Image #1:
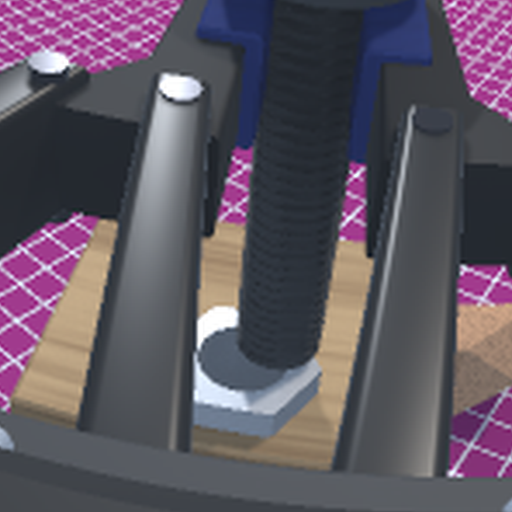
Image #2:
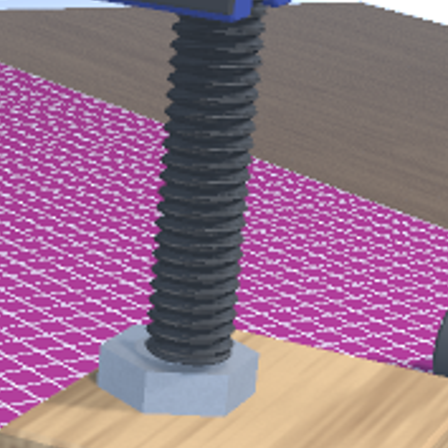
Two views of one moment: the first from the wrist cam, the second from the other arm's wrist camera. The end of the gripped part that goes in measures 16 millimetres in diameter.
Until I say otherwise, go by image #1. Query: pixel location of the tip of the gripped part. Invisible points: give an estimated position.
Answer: x=277, y=341
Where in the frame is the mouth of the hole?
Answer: x=243, y=358
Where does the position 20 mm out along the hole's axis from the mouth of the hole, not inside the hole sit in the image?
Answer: x=249, y=290
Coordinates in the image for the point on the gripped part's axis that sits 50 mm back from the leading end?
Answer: x=303, y=144
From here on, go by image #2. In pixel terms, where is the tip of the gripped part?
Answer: x=188, y=351
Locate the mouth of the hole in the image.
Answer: x=180, y=348
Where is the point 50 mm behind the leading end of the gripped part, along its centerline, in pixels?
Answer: x=214, y=70
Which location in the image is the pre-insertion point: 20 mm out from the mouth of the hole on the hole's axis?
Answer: x=189, y=243
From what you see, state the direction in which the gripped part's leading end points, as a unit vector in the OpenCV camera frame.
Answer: [-0.11, 0.91, 0.40]
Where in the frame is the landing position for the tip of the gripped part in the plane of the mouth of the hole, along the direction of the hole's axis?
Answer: x=187, y=362
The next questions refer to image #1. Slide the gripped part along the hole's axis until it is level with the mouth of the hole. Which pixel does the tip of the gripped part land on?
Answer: x=276, y=347
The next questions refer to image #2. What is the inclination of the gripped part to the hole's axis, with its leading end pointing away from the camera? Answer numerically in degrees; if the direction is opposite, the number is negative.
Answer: 0
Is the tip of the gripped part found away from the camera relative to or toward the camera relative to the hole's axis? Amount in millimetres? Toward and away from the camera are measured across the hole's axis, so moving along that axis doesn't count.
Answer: Toward, 6.8 mm
